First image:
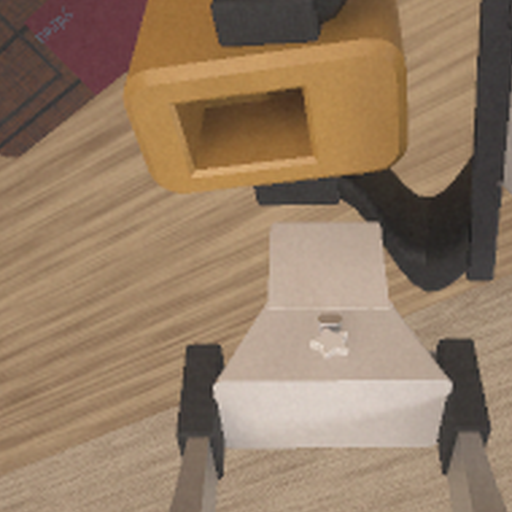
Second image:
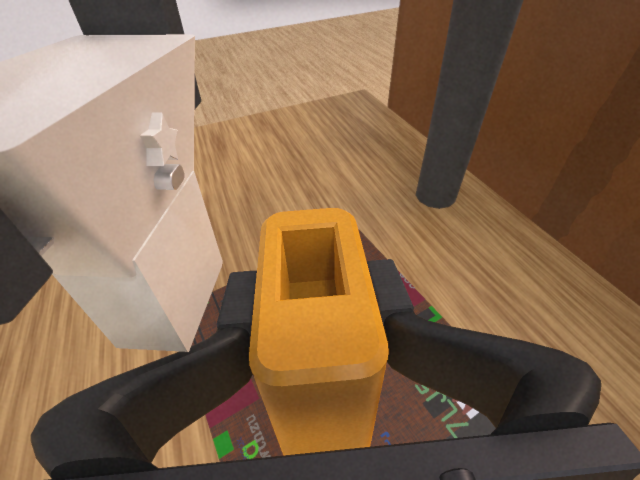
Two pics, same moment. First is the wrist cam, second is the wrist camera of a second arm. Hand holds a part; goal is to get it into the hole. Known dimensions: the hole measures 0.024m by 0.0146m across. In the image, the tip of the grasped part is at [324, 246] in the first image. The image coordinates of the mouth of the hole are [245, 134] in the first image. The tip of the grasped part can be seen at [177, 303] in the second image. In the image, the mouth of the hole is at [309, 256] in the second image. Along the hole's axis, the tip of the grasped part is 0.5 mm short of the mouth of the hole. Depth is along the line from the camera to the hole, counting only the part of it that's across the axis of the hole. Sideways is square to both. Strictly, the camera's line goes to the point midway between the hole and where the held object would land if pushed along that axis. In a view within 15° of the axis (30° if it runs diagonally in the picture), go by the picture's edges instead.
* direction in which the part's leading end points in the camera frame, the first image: [0.00, -0.80, 0.61]
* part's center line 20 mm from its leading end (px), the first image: [327, 311]

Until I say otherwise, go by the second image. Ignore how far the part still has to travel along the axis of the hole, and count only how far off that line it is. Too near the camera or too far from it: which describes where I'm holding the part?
Too near the camera.

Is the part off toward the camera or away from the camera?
toward the camera
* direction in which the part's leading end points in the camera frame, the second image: [0.01, 0.73, 0.68]
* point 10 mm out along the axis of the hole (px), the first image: [242, 166]

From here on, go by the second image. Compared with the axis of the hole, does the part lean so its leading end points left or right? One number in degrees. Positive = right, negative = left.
-1.0
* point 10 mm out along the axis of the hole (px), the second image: [307, 225]
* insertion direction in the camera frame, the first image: [0.01, -0.81, 0.58]

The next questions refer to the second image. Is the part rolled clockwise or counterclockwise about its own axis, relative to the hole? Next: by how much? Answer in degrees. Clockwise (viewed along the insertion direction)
8.0° clockwise

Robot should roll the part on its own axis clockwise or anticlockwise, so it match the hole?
anticlockwise
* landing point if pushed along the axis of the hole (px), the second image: [178, 304]

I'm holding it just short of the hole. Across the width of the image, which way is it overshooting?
To the left.

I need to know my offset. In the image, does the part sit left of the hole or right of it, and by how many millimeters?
Left of it, 31.6 mm
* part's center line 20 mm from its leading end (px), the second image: [141, 234]

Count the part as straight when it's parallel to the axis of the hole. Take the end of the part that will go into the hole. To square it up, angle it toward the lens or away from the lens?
Toward the lens
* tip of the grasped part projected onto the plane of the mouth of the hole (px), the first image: [324, 244]

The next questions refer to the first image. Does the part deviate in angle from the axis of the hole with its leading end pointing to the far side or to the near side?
far side
